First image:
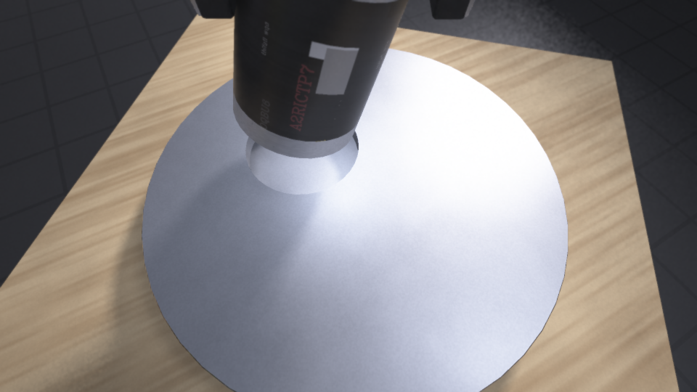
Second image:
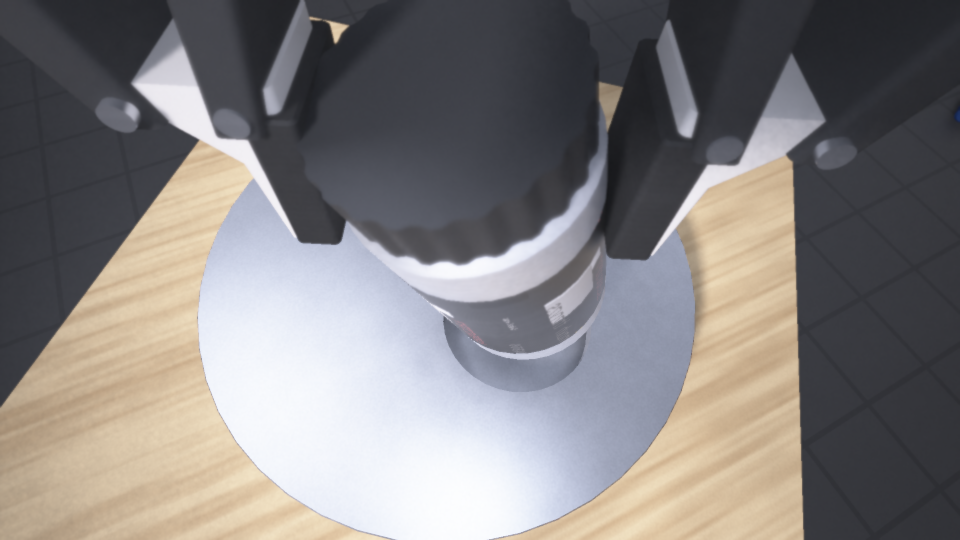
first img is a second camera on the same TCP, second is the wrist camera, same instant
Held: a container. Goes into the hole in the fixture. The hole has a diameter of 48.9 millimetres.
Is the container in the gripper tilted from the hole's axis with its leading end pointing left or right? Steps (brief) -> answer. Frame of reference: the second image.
Leading end at (525, 283)
50 mm back along its center line: (487, 199)
If it were straight, that would be at (555, 173)
The difference has a component of 58.3 px left
At about 5.08 px/mm, that's 58.3 / 5.08 = 11.5 mm
Its back end leans asin(11.5 / 50) = 13° that way, so its leading end points right
Answer: right

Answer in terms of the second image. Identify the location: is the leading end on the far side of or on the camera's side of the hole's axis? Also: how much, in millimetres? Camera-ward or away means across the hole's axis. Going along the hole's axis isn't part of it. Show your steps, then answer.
The second image: leading end at (525, 283), hole at (517, 317)
The first image: leading end at (296, 115), hole at (302, 145)
Let g be the gap along the axis, d the offset away from the second image's camera, and s the offset to the right in the second image
s ≈ -0.5 mm
In the second image it looks 10.2 mm out along the axis: 0.38 g + 0.92 d = 10.2
In the first image it looks 11.3 mm out along the axis: 0.61 g - 0.72 d + 0.34 s = 11.3
Solving: g = 21.4 mm, d = 2.2 mm
Answer: 2.2 mm to the far side

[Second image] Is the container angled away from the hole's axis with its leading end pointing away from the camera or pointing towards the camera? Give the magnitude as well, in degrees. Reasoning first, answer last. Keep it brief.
Leading end at (525, 283)
50 mm back along its center line: (487, 199)
If it were straight, that would be at (555, 173)
The difference has a component of 35.5 px towards the camera
At about 4.1 px/mm, that's 35.5 / 4.1 = 8.7 mm
Its back end leans asin(8.7 / 50) = 10° that way, so its leading end points away from the camera
Answer: 10° away
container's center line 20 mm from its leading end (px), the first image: (305, 70)
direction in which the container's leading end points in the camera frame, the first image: [-0.28, 0.56, 0.78]
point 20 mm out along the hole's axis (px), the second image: (524, 292)
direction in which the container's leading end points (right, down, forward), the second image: [0.24, 0.35, 0.90]
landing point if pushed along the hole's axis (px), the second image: (517, 311)
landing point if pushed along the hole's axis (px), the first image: (302, 149)
